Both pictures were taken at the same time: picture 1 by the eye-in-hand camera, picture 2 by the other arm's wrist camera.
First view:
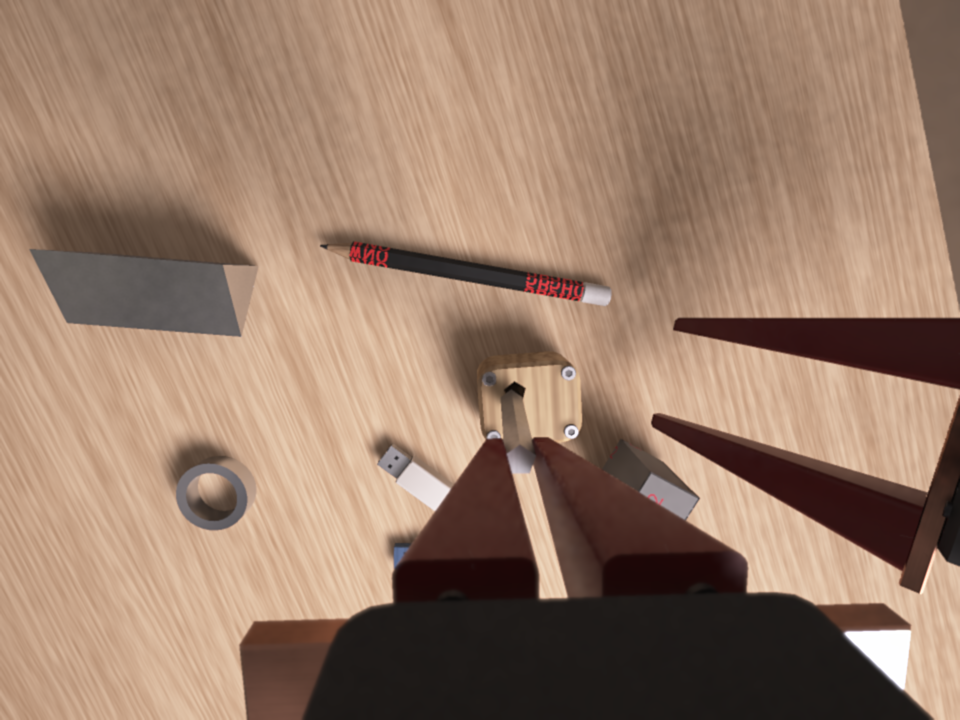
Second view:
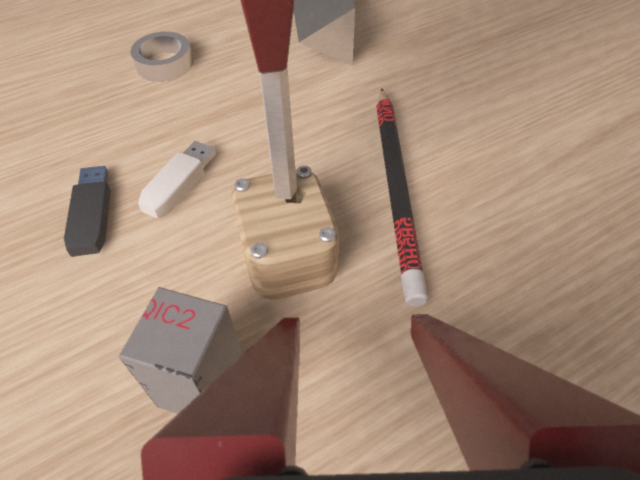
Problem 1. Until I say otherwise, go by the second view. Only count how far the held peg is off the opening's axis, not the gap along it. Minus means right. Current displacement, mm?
3.6 mm
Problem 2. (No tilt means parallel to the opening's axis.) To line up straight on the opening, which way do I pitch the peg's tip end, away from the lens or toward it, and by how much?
Away from the lens, 2°
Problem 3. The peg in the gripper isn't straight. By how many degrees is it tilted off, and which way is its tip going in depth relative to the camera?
2°, tip toward the camera
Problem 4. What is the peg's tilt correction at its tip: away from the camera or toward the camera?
The tip needs 2° away from the camera.
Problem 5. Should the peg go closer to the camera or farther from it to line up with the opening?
Closer
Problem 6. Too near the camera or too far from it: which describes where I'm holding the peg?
Too far from it.
